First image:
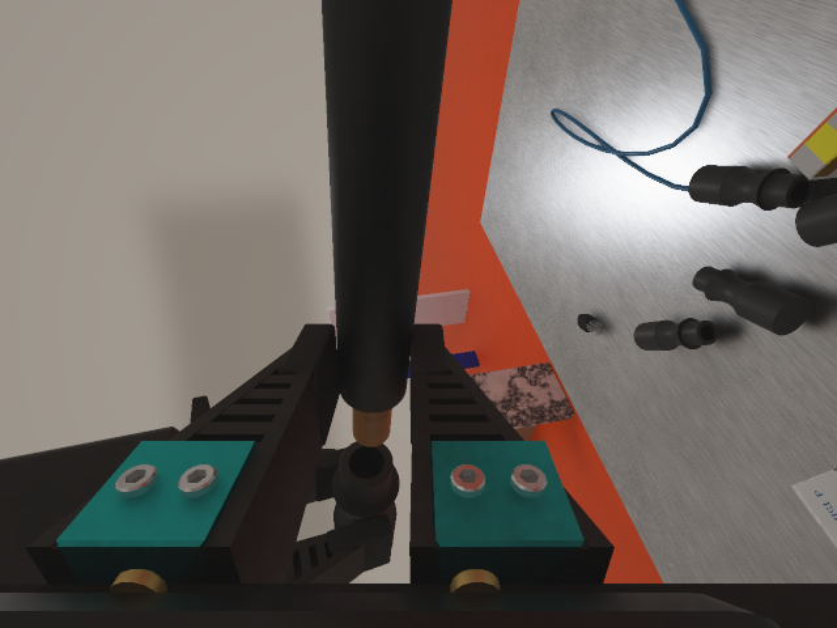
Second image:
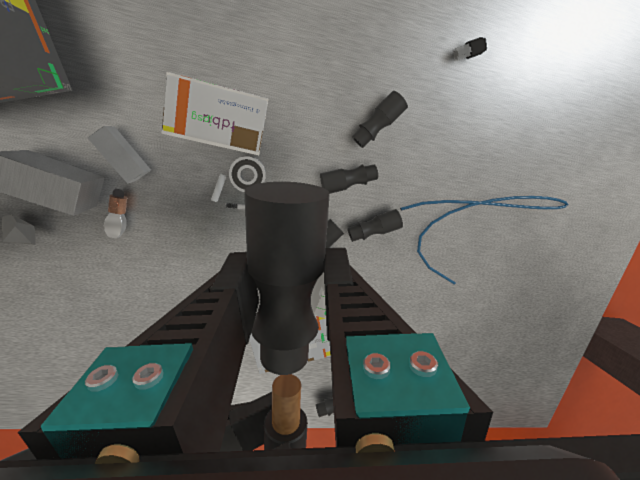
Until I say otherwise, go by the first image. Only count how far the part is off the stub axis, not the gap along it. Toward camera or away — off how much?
1.4 mm toward the camera.

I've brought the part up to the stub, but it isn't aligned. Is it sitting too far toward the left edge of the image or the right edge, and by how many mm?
The left edge, 1.2 mm
